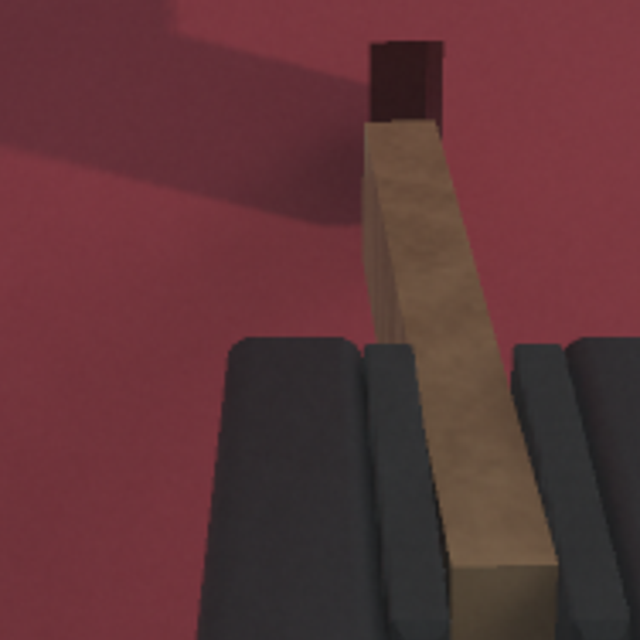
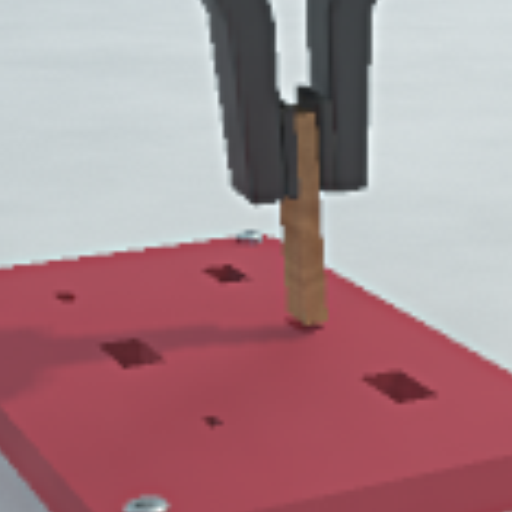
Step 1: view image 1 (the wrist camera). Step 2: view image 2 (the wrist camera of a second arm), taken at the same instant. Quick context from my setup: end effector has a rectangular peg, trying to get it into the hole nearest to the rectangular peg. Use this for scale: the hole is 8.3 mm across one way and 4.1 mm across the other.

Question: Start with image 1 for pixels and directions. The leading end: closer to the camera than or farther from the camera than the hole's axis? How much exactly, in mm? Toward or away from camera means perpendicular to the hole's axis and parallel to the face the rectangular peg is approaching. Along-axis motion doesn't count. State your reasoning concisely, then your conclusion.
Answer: Image 1: leading end at [398, 189], hole at [405, 111]
Image 2: leading end at [307, 316], hole at [303, 324]
Let g be the gap along the axis, d the offset away from image 1's camera, and s the offset to the right in image 1
s ≈ -1.4 mm
In image 1 it looks 3.9 mm out along the axis: 0.44 g + 0.9 d + 0.01 s = 3.9
In image 2 it looks 1.3 mm out along the axis: 0.96 g - 0.24 d + 0.17 s = 1.3
Solving: g = 2.4 mm, d = 3.2 mm
Answer: farther, 3.2 mm

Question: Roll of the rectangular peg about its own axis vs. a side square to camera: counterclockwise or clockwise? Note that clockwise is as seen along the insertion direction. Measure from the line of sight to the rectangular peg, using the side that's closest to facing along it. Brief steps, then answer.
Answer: Across its leading end, its midline runs from [363, 190] to [433, 189]
Square to the camera, that would run from [363, 197] to [433, 182]
So it's rolled about 12° clockwise
Answer: clockwise

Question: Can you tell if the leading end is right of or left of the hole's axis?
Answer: left
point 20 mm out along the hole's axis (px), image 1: [456, 307]
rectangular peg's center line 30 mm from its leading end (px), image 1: [482, 574]
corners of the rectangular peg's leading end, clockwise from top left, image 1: [364, 122], [435, 121], [432, 256], [362, 257]
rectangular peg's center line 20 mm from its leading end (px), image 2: [299, 199]
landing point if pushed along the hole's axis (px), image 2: [308, 330]
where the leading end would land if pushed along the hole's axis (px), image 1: [393, 168]

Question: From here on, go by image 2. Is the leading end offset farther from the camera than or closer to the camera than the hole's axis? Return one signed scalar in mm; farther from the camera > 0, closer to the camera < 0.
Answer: -3.4

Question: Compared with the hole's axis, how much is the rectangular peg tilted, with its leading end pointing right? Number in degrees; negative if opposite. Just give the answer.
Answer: 0
